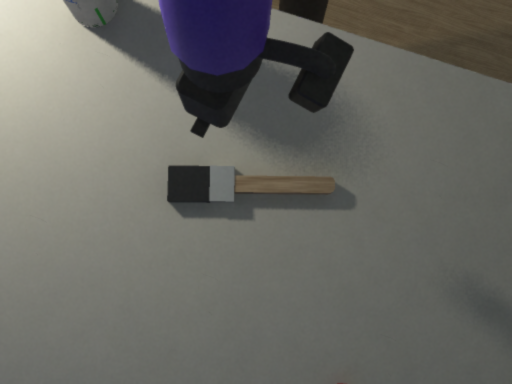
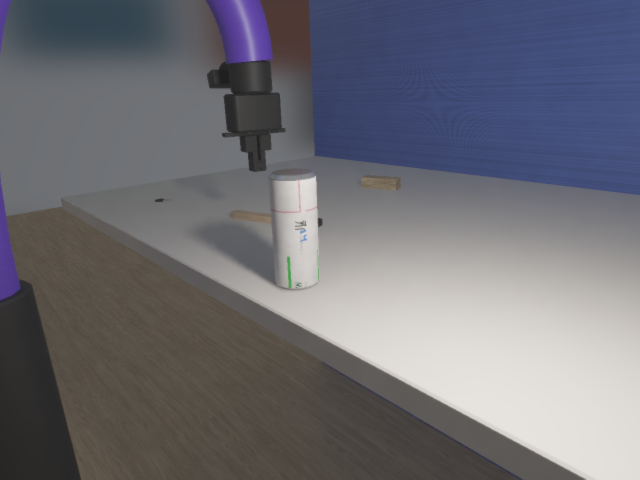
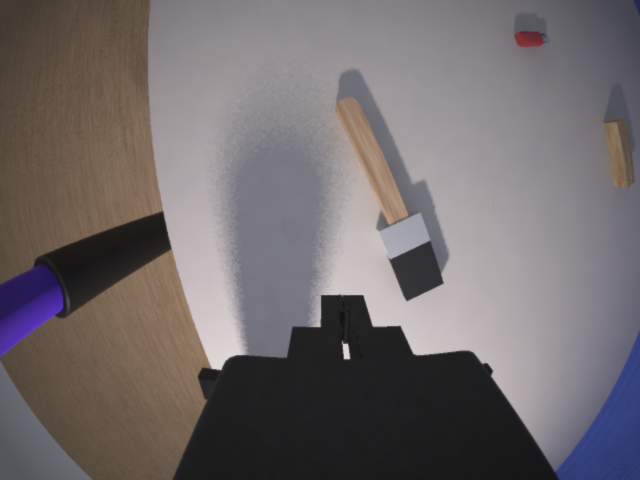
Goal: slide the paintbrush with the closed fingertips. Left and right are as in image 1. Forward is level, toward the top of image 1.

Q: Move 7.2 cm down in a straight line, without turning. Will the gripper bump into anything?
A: No
